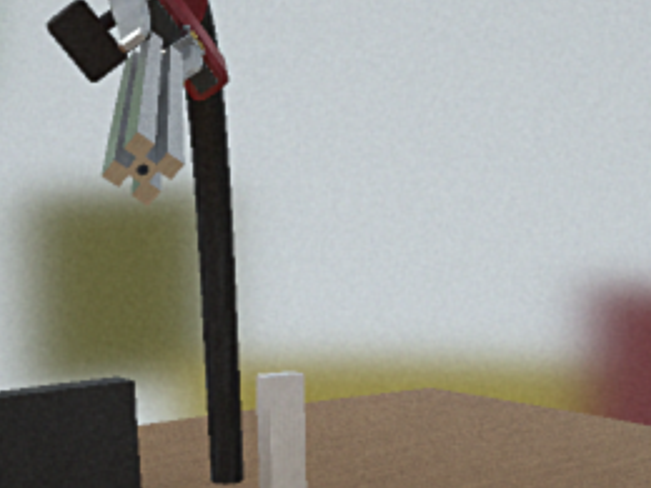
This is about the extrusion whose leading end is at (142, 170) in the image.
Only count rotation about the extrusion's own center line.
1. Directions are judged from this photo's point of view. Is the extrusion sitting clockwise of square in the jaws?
no
